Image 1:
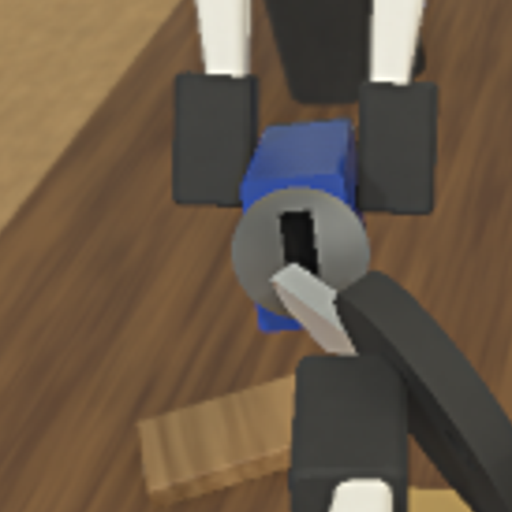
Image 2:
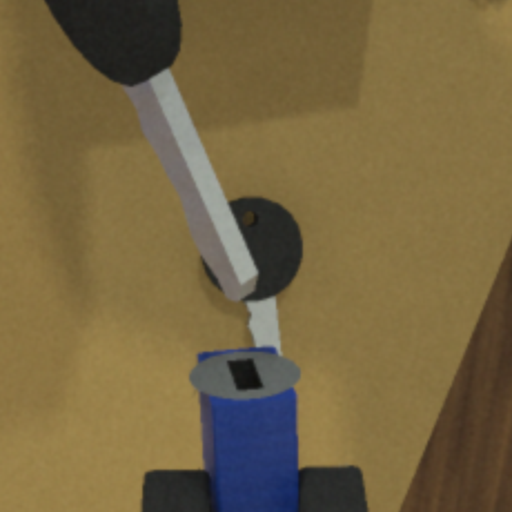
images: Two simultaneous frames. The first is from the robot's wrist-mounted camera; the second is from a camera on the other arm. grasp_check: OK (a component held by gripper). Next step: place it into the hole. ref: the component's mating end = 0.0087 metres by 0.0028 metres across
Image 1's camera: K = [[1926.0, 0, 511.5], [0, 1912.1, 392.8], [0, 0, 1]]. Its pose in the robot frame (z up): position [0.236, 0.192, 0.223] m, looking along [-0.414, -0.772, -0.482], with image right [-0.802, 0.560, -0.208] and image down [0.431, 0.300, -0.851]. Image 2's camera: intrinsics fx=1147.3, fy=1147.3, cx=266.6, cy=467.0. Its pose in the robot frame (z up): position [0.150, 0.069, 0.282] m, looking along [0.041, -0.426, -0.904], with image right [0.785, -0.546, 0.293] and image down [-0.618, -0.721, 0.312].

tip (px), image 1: (295,297)
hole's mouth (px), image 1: (300,253)
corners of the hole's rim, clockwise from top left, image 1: (278,212), (311,209), (322,294), (289,297)
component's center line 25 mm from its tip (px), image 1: (376,359)
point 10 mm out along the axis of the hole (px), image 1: (294,278)
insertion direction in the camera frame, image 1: [-0.04, -0.32, 0.95]
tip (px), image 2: (240,294)
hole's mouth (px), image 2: (245,374)
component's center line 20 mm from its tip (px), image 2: (176,151)
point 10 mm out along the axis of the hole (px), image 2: (242,303)
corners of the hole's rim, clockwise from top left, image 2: (226,361), (252,358), (264,388), (237,391)
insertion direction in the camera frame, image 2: [0.02, 0.87, 0.50]
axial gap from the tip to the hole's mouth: 10 mm
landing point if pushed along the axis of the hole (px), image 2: (243,368)
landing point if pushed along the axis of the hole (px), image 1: (302,270)

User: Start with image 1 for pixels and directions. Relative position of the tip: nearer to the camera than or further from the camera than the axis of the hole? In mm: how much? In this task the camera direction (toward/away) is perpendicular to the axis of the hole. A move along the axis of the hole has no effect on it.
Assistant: 2 mm further

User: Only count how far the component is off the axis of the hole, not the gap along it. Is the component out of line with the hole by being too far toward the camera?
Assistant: No

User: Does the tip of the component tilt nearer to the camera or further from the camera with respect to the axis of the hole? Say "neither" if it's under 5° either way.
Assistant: further

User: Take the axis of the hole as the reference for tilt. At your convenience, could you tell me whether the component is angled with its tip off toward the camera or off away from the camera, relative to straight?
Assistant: Away

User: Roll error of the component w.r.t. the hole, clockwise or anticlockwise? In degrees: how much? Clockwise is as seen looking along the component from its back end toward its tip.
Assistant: 25° anticlockwise

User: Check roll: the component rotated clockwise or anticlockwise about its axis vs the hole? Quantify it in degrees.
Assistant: 25° anticlockwise

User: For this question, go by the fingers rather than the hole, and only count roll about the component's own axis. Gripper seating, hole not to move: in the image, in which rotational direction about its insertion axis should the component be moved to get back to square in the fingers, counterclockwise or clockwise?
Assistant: Clockwise

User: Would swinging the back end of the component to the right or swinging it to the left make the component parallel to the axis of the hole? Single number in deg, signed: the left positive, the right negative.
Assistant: 19

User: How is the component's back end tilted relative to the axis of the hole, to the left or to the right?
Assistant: right

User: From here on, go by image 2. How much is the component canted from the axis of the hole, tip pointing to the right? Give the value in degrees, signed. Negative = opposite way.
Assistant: 20

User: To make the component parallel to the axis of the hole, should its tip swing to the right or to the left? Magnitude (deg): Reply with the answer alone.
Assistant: 20° left
